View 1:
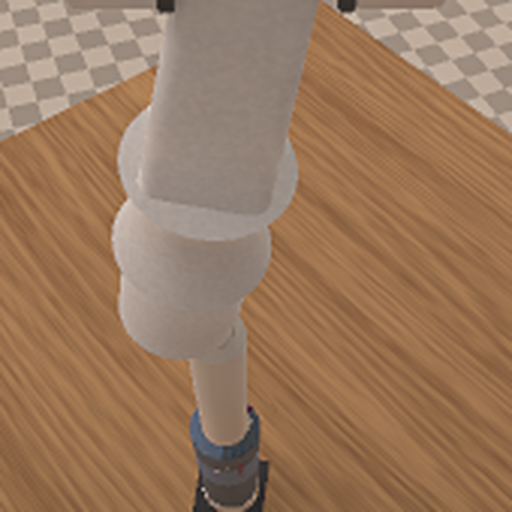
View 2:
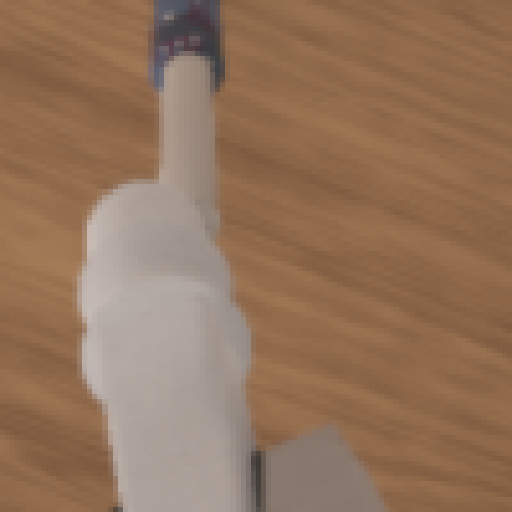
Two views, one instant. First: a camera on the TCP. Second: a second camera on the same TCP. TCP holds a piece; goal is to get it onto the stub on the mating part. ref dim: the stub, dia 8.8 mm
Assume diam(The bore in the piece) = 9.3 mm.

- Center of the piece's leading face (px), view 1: [178, 307]
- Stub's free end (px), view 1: [215, 331]
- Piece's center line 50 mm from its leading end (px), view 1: [225, 82]
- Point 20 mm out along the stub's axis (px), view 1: [210, 276]
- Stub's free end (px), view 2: [188, 230]
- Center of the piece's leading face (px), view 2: [145, 235]
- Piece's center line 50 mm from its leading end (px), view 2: [178, 414]
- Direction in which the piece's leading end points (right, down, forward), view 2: [-0.11, -0.24, 0.96]
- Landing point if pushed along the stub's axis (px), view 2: [145, 229]
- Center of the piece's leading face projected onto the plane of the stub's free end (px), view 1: [178, 310]
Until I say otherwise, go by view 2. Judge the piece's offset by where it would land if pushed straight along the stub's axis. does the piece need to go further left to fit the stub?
no
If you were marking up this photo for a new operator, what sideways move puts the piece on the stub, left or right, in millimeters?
Right, 6.1 mm
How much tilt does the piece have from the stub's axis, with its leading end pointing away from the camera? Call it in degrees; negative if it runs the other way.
+9
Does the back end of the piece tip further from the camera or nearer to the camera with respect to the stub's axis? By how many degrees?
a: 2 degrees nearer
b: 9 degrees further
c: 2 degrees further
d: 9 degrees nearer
d
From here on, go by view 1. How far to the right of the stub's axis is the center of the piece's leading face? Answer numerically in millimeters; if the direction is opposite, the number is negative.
-4.7
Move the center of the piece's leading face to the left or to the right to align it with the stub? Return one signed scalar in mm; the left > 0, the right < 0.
-4.7
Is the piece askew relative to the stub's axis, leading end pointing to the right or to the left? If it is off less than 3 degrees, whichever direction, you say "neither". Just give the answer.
Left
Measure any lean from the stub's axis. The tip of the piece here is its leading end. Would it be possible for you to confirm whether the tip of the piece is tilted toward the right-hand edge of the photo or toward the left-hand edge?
It is tilted toward the left-hand edge.
